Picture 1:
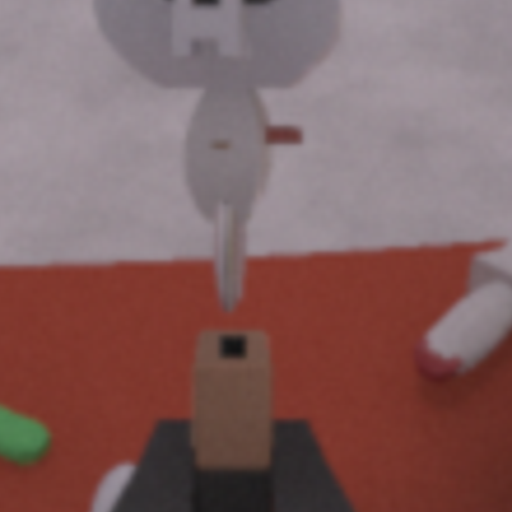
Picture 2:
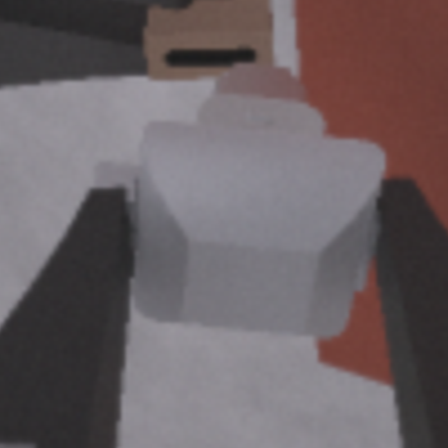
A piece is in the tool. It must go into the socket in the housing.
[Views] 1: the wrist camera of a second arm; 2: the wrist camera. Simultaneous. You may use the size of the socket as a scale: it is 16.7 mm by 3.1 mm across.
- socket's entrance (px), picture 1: [232, 346]
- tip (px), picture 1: [231, 303]
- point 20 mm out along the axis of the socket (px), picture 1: [232, 203]
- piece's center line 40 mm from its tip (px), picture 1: [231, 31]
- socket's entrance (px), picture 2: [210, 57]
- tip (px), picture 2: [262, 68]
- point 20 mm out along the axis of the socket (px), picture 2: [208, 122]
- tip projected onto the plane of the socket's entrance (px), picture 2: [261, 55]
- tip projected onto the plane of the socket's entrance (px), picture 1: [231, 333]

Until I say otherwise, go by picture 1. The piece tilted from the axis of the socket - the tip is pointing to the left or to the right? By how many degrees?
0°

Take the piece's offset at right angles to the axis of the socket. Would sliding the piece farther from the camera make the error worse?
Yes

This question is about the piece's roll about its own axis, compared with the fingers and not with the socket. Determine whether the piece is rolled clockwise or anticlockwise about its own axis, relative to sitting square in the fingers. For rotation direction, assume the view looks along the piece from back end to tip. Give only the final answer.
clockwise

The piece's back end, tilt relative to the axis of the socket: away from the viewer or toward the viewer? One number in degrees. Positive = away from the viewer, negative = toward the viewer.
-4

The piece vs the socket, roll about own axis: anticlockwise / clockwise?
clockwise

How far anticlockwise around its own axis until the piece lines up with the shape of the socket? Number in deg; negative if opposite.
7

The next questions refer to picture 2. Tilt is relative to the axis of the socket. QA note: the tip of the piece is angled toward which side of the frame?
Right
